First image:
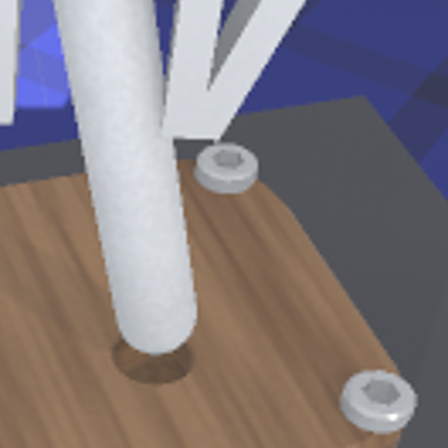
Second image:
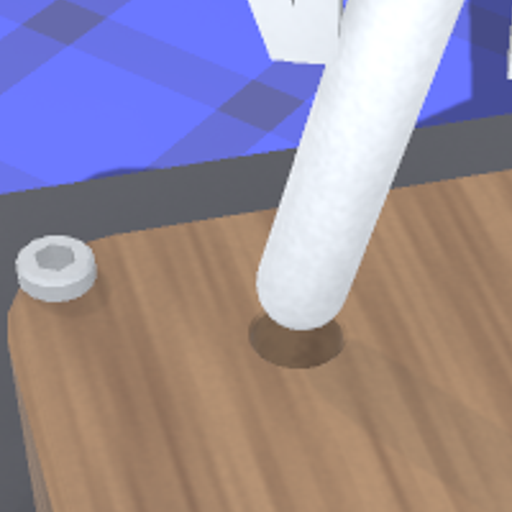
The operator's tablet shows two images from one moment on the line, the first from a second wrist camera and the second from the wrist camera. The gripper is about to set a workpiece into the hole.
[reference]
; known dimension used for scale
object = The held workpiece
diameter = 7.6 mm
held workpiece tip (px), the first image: (161, 343)
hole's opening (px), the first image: (152, 354)
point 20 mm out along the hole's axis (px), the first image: (180, 177)
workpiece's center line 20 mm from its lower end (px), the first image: (131, 165)
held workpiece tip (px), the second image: (290, 316)
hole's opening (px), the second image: (297, 334)
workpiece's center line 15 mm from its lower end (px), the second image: (342, 172)
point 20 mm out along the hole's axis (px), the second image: (302, 129)
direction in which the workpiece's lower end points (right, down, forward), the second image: [-0.28, 0.56, 0.78]
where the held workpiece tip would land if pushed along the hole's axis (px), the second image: (290, 331)
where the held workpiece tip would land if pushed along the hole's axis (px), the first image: (159, 356)
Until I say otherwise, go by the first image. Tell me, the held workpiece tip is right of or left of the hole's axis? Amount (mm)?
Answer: 0.7 mm right
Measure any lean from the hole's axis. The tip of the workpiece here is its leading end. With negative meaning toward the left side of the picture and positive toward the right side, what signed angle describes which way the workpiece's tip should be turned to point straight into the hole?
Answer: -14°
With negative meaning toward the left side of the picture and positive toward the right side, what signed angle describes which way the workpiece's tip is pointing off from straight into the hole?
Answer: +14°
